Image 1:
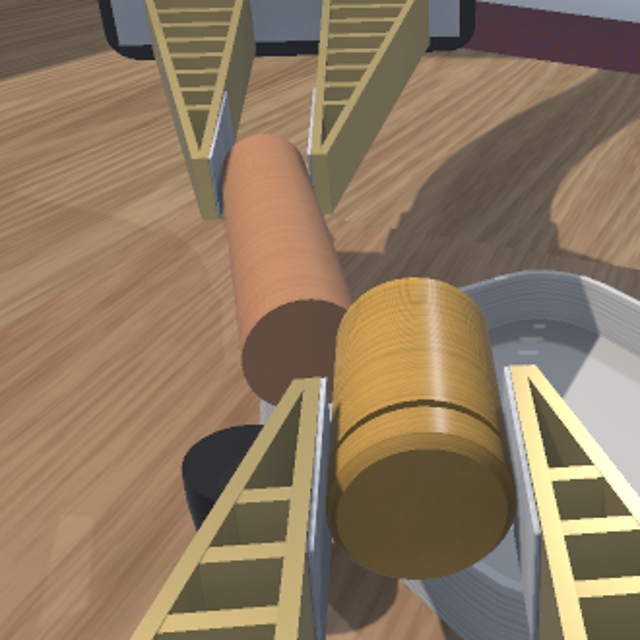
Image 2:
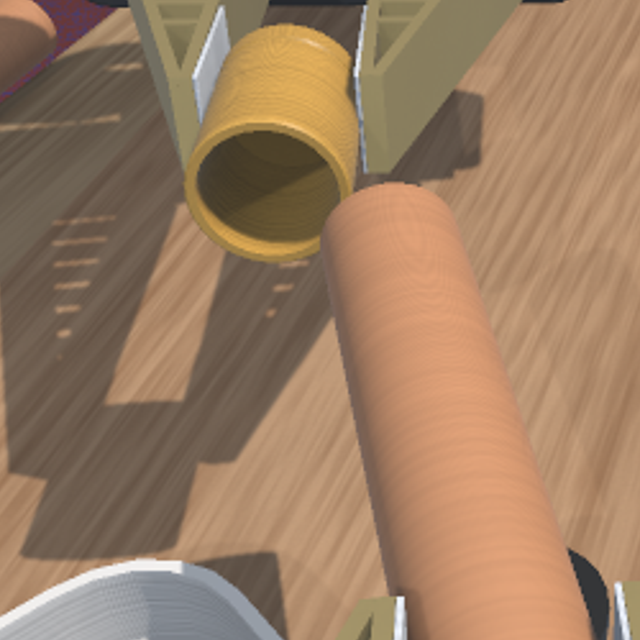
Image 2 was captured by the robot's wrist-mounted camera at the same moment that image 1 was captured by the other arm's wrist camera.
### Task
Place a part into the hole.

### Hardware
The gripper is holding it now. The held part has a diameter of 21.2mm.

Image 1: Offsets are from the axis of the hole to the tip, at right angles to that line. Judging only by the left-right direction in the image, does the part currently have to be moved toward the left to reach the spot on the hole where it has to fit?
No

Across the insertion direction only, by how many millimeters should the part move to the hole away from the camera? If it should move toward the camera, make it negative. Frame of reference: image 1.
-6.9 mm

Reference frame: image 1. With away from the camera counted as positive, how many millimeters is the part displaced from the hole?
6.9 mm

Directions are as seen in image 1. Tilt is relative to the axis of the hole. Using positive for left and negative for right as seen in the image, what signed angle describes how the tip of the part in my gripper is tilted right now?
-10°

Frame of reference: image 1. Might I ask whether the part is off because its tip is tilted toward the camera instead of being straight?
Yes

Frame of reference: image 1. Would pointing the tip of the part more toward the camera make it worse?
Yes

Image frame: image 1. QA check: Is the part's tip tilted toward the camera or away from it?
The tip is tilted 6° toward the camera.
